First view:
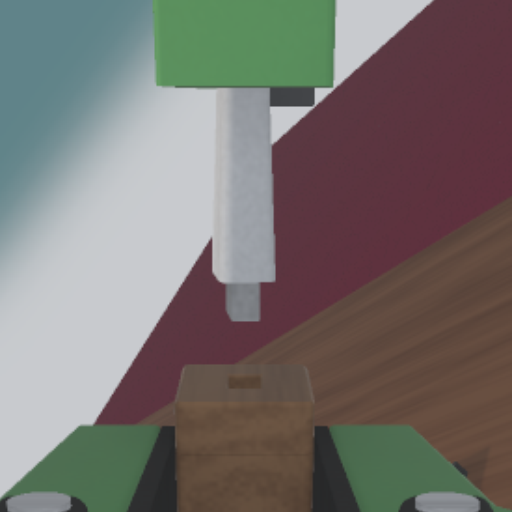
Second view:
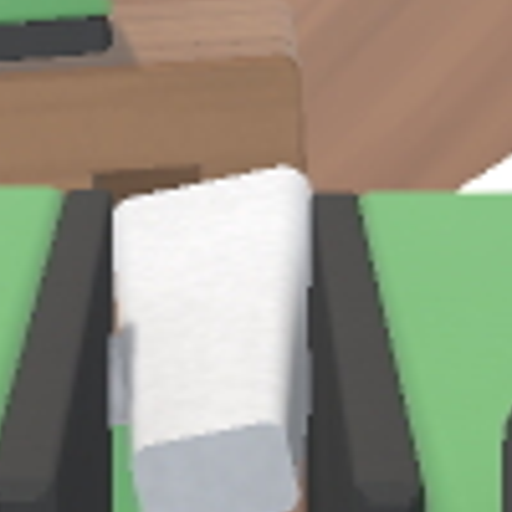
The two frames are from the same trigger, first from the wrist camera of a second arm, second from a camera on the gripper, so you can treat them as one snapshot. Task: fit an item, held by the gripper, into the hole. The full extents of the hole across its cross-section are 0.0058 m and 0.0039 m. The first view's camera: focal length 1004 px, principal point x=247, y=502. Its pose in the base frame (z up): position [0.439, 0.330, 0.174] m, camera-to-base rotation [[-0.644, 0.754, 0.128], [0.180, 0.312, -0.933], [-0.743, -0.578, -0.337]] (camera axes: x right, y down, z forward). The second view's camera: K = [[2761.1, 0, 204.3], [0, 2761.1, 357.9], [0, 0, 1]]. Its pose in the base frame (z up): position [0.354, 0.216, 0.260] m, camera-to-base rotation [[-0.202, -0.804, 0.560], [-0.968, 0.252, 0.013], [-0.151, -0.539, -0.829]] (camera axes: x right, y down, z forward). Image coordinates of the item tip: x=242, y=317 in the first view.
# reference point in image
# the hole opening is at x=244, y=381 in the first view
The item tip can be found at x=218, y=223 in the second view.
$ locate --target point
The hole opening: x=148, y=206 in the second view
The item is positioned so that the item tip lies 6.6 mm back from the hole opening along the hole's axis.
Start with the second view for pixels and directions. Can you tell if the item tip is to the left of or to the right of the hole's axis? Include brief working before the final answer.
Tip at x=218, y=223, hole at x=148, y=206
Gap along the axis ≈ 6.6 mm
Pushed straight in, it lands at x=218, y=197
Its miss has a component of 69.9 px to the right
Scale that way ≈ 18.81 px/mm
Offset = 69.9 / 18.81 = 3.7 mm
=> right

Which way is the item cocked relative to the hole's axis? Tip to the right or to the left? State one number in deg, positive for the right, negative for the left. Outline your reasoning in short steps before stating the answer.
Tip at x=218, y=223
30 mm back along its center line: x=216, y=380
If it were straight, that would be at x=216, y=380
The difference has a component of 0.0 px to the right
At about 24.8 px/mm, that's 0.0 / 24.8 = 0.0 mm
Its rear end leans asin(0.0 / 30) = 0° that way
=> 0

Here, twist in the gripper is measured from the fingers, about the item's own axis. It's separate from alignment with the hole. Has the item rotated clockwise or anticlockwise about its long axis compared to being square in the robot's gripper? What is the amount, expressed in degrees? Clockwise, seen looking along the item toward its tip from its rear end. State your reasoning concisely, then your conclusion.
Across its tip, its midline runs from x=169, y=233 to x=266, y=213
Square in the fingers, that would run from x=168, y=223 to x=267, y=224
So it's rolled about 13° anticlockwise
=> 13° anticlockwise

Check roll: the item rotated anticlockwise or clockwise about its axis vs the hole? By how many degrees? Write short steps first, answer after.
Across its tip, its midline runs from x=169, y=233 to x=266, y=213
Matched to the hole, that would run from x=168, y=226 to x=267, y=220
So it's rolled about 8° anticlockwise
=> 8° anticlockwise
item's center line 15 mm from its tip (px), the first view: x=242, y=180
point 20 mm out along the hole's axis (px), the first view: x=244, y=198
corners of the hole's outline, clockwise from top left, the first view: x=228, y=375, x=261, y=375, x=262, y=388, x=227, y=388
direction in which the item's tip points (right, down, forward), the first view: [0.00, 0.93, 0.37]
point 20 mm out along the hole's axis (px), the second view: x=136, y=294
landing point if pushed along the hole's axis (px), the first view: x=243, y=373
